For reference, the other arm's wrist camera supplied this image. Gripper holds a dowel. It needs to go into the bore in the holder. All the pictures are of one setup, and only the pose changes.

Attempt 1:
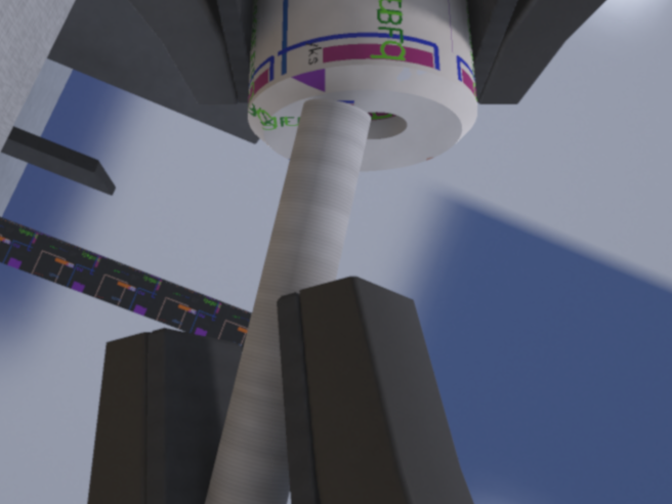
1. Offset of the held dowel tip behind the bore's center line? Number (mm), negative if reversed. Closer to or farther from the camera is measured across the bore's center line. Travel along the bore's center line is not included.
-8.7
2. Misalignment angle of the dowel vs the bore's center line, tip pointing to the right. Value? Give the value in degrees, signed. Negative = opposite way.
13
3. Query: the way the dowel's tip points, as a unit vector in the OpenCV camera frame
[0.22, -0.94, 0.27]

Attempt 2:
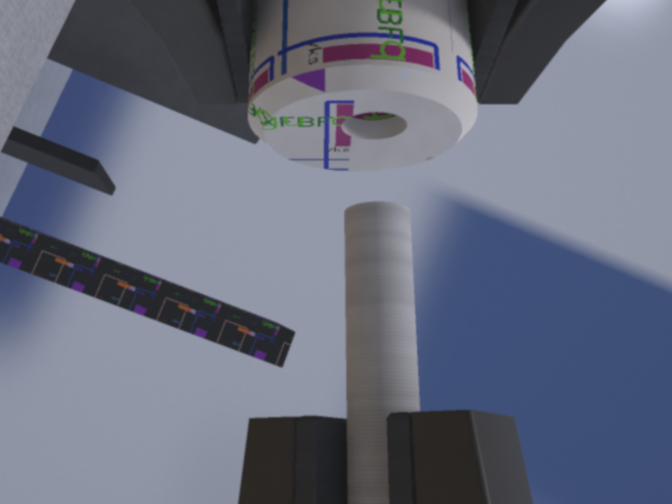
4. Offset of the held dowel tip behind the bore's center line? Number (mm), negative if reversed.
0.0
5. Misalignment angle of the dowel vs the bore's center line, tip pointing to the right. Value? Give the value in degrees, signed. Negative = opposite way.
0
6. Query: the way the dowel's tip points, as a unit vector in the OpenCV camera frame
[0.00, -0.91, 0.40]

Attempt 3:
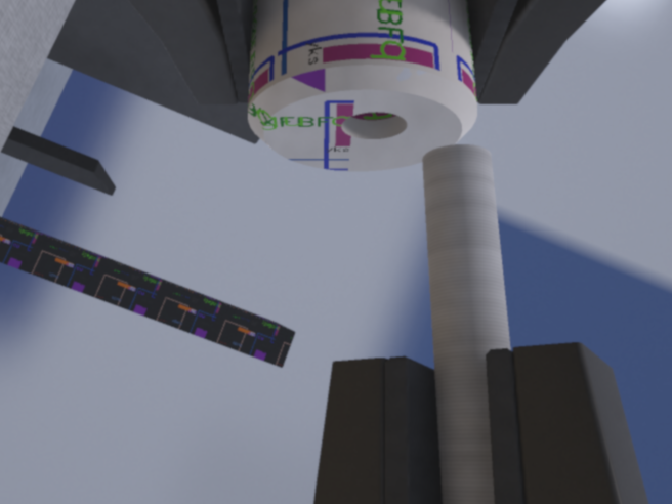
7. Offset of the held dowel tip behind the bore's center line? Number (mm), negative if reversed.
-4.2
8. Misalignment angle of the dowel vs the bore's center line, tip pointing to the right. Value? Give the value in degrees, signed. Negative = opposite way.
0
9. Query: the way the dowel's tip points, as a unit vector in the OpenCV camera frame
[0.00, -0.91, 0.40]

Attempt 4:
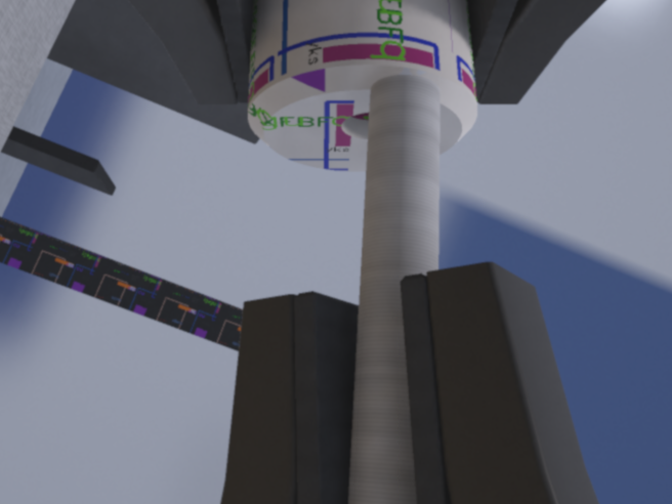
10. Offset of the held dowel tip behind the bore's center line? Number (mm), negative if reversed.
-9.4
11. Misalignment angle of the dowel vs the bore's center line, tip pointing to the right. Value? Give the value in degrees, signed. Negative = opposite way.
4
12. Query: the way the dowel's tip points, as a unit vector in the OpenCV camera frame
[0.07, -0.91, 0.41]

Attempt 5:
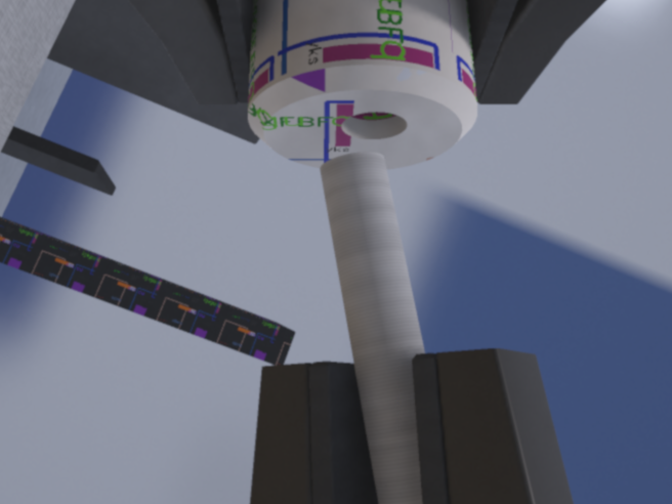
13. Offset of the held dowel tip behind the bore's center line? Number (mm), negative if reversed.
-2.0
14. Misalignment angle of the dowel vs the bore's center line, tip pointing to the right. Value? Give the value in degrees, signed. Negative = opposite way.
-9
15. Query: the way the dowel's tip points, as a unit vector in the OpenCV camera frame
[-0.17, -0.92, 0.35]

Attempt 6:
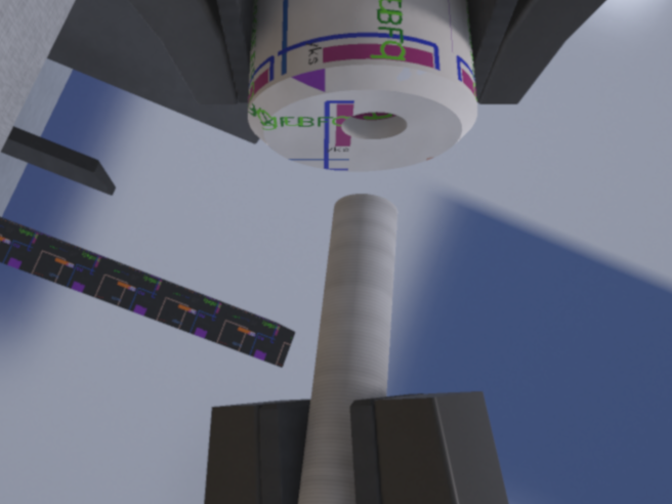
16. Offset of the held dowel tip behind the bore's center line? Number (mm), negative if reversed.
1.8
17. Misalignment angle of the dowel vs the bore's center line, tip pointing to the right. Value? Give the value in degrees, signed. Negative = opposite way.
6
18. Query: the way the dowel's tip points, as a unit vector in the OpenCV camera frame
[0.11, -0.81, 0.58]
